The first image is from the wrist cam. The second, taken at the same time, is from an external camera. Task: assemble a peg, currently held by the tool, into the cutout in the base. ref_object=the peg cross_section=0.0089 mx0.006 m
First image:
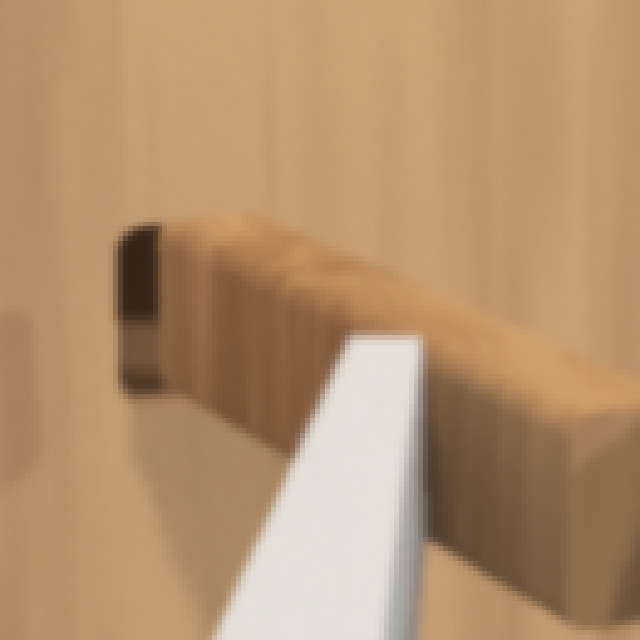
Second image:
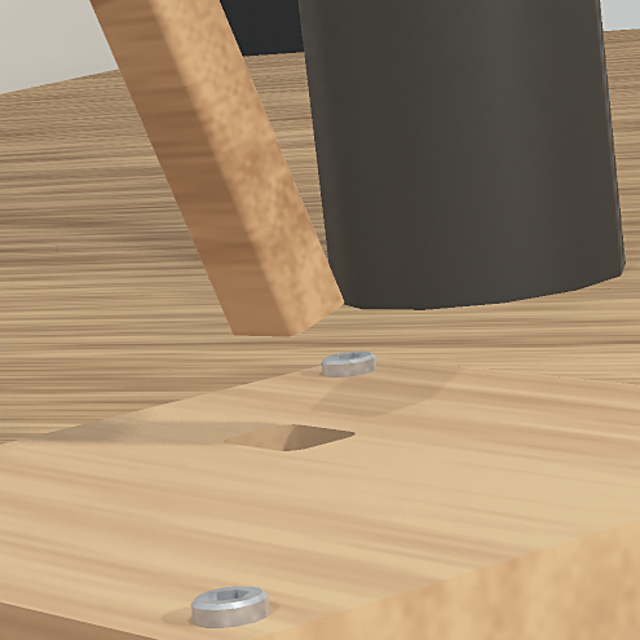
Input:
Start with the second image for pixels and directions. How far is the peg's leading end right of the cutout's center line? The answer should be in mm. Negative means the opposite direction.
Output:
1.0
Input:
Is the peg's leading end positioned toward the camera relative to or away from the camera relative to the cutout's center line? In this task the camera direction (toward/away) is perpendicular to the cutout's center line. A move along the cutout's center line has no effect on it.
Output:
Toward
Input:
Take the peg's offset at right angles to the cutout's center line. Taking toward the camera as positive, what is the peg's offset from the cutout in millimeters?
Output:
2.5 mm
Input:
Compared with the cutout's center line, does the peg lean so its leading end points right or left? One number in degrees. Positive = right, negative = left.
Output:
15.5
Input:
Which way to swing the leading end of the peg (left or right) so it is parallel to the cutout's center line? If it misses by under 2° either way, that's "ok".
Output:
Left
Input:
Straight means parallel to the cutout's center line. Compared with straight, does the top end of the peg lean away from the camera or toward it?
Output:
toward
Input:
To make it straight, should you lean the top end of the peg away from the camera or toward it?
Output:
away
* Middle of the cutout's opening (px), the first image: [184, 317]
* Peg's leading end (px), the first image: [214, 301]
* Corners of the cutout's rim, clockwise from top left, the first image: [113, 225], [249, 221], [252, 406], [119, 411]
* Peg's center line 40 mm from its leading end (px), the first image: [620, 509]
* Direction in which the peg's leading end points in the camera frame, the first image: [-0.50, -0.24, 0.83]
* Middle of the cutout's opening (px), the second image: [289, 437]
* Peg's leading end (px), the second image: [288, 318]
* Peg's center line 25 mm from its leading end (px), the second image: [164, 26]
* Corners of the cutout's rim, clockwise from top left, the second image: [215, 441], [286, 422], [364, 433], [291, 452]
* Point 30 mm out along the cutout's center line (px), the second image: [244, 62]
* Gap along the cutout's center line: 9.9 mm
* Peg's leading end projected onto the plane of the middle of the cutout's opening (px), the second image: [302, 441]
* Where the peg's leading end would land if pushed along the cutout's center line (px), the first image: [194, 268]
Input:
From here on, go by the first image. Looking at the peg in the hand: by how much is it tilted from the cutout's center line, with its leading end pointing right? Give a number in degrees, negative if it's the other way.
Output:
-17.4
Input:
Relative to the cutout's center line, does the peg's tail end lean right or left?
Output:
Right
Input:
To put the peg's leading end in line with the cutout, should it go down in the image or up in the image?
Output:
Down
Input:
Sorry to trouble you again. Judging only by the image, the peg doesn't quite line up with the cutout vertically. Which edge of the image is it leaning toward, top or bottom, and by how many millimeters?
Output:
Top, 2.6 mm
